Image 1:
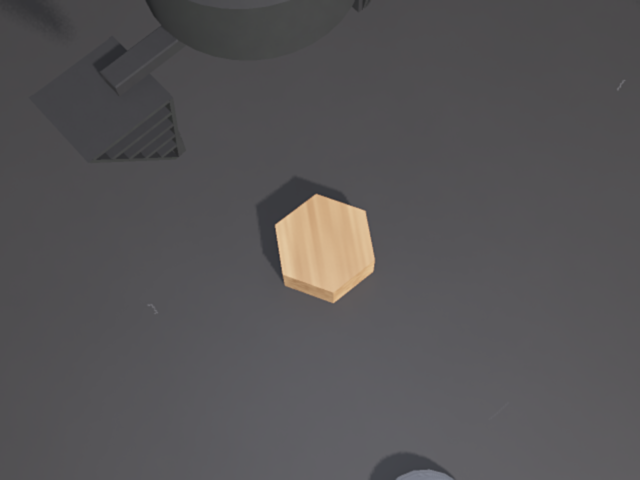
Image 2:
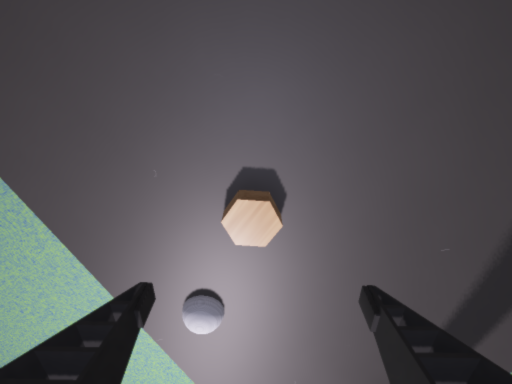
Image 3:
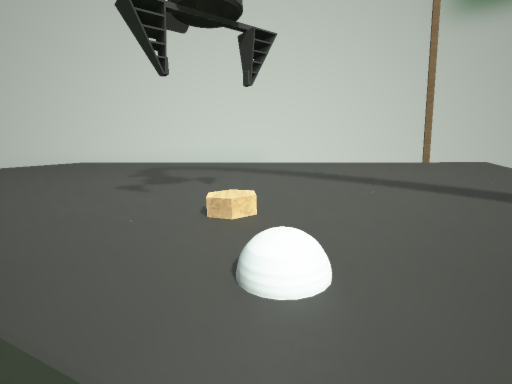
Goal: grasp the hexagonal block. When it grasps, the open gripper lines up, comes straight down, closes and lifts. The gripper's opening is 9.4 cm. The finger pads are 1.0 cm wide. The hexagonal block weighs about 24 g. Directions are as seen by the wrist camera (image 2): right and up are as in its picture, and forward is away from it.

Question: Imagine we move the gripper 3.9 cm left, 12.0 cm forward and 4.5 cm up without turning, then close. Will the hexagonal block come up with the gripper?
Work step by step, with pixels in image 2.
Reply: Open fingertips: (160, 192) and (265, 193)
Their height above the table: 0.9 cm
Way in: a finger hits the hexagonal block at (265, 203).
Answer: No.

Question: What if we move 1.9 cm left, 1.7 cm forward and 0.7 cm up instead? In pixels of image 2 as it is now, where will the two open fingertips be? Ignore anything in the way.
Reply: (130, 264) and (310, 266)

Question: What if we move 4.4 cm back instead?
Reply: (99, 343) and (416, 348)

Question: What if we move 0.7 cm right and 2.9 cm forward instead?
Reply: (185, 271) and (352, 274)

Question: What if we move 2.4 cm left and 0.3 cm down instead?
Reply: (103, 296) and (307, 299)

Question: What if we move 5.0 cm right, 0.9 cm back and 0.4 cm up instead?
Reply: (263, 288) and (484, 291)

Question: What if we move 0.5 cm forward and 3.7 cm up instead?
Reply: (159, 209) and (356, 212)

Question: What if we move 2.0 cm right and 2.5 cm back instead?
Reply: (184, 315) and (442, 319)
